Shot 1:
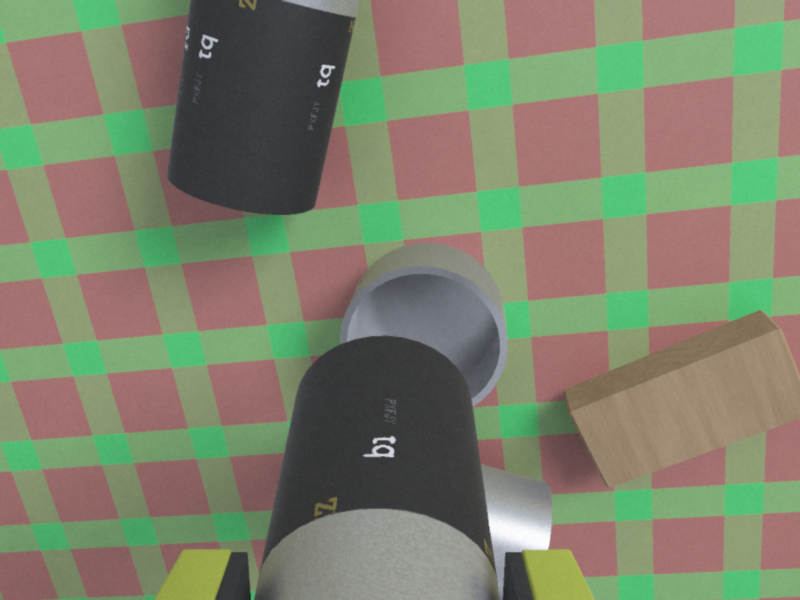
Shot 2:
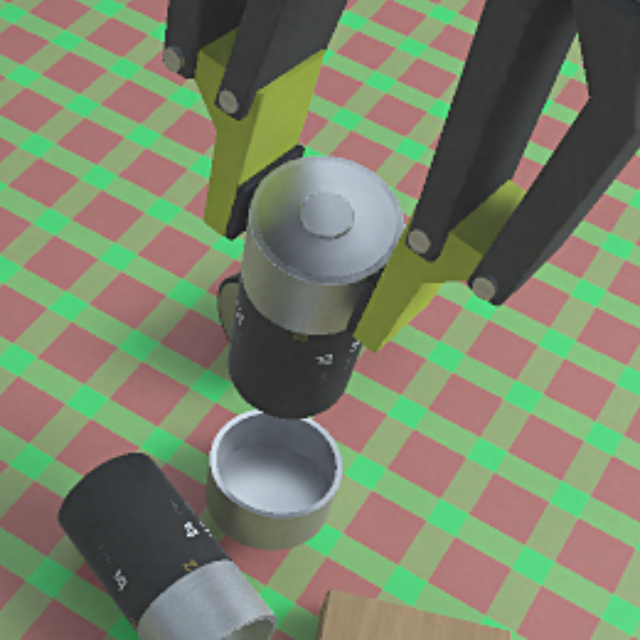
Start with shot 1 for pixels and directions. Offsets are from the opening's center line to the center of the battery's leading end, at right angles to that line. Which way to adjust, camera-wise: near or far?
Far.
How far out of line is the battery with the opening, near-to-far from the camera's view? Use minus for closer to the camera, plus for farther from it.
-2.7 mm
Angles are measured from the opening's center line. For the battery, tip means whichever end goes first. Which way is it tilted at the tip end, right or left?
left
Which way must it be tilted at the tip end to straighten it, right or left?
right
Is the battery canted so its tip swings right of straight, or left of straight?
Left
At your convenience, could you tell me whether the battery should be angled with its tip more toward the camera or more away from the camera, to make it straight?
Away
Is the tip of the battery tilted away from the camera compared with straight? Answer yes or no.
no
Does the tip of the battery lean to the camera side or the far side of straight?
It leans to the camera side, by 7°.
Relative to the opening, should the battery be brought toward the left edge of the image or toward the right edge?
It should be brought toward the right edge.
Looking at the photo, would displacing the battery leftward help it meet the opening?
No
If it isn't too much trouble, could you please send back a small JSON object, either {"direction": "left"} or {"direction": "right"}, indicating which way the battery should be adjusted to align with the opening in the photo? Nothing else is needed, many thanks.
{"direction": "right"}
